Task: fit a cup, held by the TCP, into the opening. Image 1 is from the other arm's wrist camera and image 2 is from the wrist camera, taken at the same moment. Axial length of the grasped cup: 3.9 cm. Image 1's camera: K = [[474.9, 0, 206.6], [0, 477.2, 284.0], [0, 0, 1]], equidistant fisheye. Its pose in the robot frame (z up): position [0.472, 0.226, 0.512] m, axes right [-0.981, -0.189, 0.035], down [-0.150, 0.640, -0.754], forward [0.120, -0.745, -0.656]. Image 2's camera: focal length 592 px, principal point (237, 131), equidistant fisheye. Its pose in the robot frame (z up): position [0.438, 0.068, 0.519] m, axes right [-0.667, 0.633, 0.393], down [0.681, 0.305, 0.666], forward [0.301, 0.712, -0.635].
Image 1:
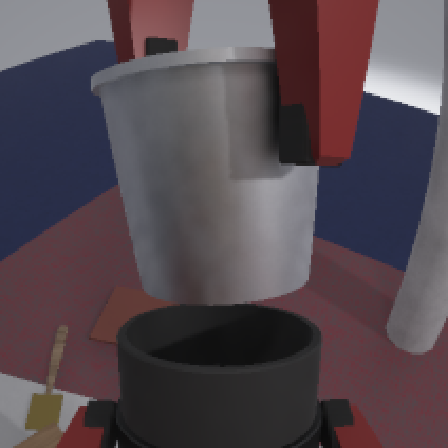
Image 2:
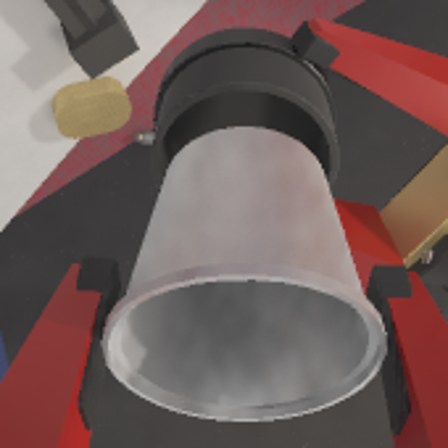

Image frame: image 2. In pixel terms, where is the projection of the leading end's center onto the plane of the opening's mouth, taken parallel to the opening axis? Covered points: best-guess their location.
(245, 161)

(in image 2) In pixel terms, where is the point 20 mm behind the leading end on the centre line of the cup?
(244, 269)

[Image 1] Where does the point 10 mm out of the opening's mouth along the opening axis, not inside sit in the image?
(220, 279)

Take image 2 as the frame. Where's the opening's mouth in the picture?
(244, 166)

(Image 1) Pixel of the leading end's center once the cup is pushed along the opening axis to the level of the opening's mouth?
(224, 328)

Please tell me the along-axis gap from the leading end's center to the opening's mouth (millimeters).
10.2

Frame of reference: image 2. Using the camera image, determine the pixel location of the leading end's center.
(245, 191)

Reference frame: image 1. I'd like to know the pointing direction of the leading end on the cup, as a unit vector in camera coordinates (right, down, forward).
[0.07, 0.96, 0.28]

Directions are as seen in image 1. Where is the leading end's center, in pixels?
(225, 277)

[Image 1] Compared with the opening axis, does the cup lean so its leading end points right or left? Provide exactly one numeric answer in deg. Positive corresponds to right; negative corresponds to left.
4

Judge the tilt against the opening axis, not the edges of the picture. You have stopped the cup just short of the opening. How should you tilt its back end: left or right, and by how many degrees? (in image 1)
Right, 4°

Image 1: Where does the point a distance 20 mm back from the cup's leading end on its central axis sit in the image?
(218, 173)

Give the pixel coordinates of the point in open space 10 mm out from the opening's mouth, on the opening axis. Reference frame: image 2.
(244, 195)

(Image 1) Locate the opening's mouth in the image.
(219, 329)

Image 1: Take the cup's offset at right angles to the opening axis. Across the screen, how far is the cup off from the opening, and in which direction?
1.0 mm to the right

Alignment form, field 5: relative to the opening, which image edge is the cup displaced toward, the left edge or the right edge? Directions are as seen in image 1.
Right edge

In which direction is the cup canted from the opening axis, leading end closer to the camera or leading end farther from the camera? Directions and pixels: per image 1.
farther

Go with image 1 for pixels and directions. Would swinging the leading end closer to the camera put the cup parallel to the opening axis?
yes

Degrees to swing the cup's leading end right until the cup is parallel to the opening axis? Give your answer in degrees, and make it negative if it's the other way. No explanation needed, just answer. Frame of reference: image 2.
0

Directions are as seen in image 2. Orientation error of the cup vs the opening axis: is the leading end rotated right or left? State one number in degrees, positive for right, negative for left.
0
